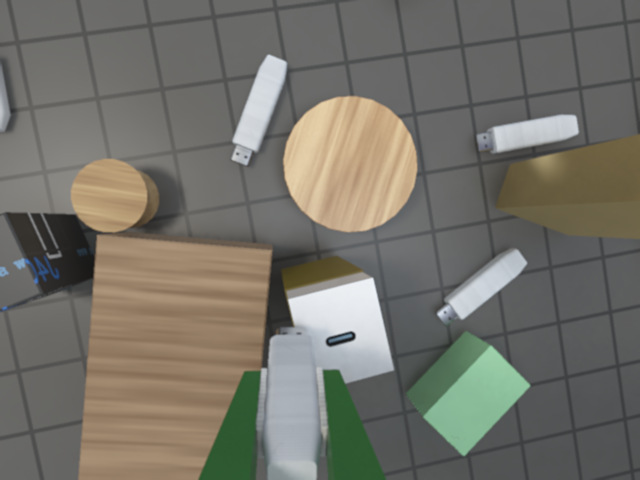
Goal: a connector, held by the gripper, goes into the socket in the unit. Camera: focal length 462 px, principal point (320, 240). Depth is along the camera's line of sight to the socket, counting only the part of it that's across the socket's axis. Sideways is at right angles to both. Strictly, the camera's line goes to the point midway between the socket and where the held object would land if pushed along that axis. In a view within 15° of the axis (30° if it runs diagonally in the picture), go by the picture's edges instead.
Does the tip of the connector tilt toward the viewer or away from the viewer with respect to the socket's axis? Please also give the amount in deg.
18° toward

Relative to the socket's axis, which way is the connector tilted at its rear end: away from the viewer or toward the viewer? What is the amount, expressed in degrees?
18° away

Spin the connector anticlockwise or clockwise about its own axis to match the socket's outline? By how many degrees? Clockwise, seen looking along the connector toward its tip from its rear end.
13° anticlockwise

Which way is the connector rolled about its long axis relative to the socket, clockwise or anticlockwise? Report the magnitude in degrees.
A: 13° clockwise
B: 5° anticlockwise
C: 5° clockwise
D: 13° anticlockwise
A

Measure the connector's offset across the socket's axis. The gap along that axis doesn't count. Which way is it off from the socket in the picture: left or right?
Left

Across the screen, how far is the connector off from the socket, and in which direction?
11.6 mm to the left

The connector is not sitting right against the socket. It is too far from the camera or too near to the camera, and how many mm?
Too near to the camera, by 7.8 mm.

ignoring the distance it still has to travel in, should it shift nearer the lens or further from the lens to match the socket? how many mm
further from the lens, 7.8 mm

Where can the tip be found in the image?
(292, 330)

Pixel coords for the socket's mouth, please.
(340, 338)

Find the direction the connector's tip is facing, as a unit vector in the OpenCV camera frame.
[-0.06, -0.38, 0.92]

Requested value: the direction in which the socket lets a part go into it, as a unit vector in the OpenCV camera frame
[-0.10, -0.04, 0.99]

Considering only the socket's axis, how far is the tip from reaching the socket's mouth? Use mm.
2.2 mm

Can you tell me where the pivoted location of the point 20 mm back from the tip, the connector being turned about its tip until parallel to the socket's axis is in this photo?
(295, 351)

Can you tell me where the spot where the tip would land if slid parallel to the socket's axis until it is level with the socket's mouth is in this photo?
(291, 328)
